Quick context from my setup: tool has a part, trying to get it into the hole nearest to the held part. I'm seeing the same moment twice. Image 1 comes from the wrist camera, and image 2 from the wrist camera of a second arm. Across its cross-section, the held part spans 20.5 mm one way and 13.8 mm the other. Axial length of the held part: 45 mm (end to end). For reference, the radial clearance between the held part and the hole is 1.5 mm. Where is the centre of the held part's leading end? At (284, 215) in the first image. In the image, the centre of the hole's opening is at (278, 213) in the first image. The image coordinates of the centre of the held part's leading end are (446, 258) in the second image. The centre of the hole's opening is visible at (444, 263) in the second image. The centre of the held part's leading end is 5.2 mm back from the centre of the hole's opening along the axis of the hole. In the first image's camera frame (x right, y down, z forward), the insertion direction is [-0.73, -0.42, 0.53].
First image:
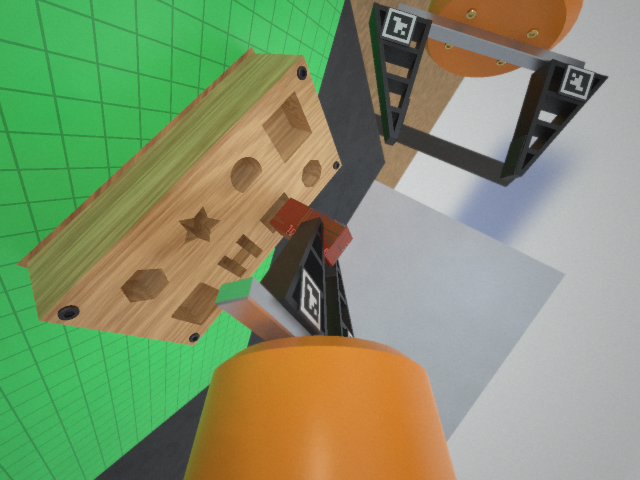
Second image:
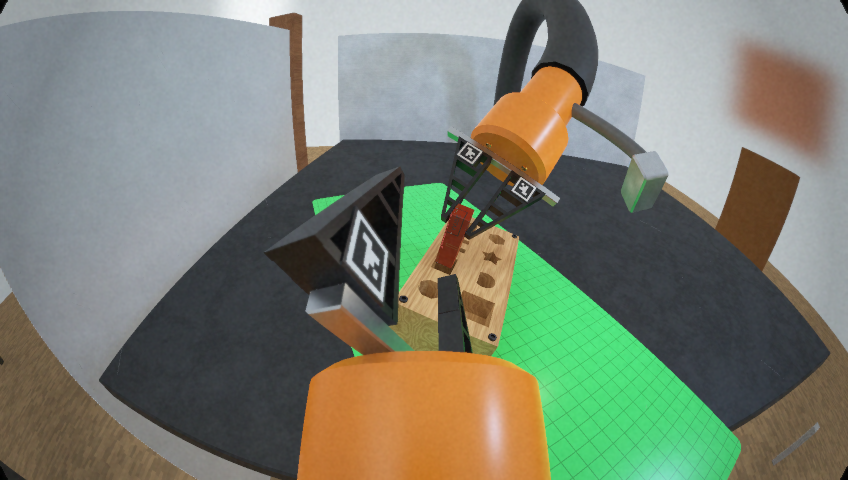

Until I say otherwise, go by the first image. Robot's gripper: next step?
It's lined up and straight, so push it straight in.
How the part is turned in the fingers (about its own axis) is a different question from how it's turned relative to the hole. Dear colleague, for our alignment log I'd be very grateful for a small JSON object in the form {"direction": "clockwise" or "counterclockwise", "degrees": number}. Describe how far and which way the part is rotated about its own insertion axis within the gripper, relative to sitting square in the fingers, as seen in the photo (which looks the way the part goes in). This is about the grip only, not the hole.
{"direction": "counterclockwise", "degrees": 8.3}
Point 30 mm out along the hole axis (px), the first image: (311, 232)
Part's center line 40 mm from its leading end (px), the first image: (332, 242)
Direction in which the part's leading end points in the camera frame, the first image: [-0.73, -0.42, 0.53]
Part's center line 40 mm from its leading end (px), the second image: (461, 217)
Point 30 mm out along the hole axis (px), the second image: (455, 233)
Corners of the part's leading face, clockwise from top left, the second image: (442, 250), (456, 255), (450, 268), (435, 262)
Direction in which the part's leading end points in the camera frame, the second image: [-0.23, 0.80, 0.56]
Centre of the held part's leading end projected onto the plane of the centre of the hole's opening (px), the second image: (444, 263)
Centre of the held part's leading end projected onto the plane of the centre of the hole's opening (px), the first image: (278, 212)
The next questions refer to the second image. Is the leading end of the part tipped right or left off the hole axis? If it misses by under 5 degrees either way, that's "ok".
ok
